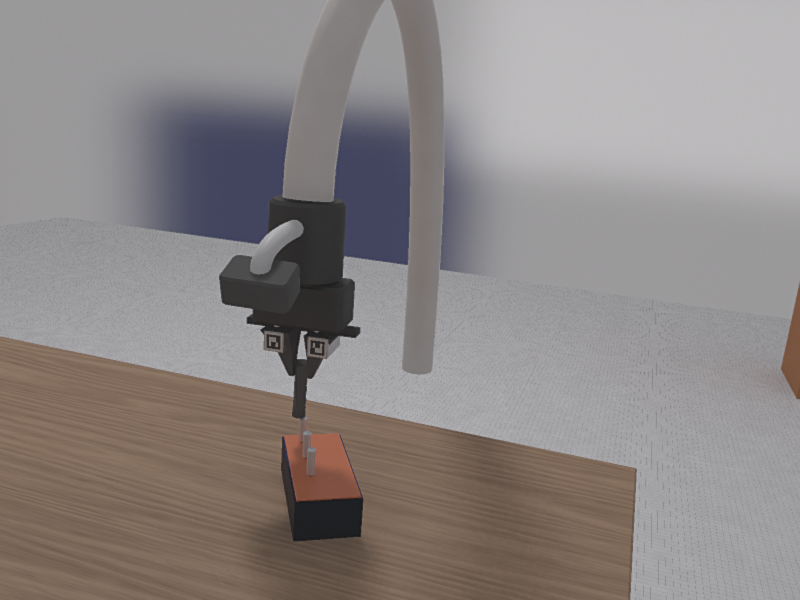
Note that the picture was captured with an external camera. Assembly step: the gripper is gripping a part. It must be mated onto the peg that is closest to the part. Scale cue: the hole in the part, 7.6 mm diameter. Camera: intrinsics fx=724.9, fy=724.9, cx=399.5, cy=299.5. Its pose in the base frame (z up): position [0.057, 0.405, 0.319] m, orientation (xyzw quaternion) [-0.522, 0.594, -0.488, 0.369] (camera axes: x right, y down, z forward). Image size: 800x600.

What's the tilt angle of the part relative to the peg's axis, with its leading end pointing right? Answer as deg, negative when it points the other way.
-1
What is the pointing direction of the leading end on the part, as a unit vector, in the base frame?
[0.01, 0.02, -1.00]
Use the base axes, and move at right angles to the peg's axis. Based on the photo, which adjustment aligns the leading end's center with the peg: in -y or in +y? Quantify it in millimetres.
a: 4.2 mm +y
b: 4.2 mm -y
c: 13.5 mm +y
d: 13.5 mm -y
b
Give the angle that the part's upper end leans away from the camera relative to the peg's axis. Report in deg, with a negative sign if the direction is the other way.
0
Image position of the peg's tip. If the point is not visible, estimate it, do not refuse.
(303, 416)
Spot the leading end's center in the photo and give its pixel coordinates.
(298, 415)
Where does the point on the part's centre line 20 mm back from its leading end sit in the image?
(299, 394)
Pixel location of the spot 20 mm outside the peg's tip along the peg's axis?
(304, 395)
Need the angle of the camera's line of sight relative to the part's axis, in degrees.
66
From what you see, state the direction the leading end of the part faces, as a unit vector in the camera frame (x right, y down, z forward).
[-0.09, 0.96, 0.25]
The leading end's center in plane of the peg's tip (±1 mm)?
yes
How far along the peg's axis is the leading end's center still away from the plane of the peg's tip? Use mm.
0.3 mm
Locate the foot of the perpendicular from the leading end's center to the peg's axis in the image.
(303, 416)
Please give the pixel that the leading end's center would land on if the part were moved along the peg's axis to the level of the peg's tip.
(298, 416)
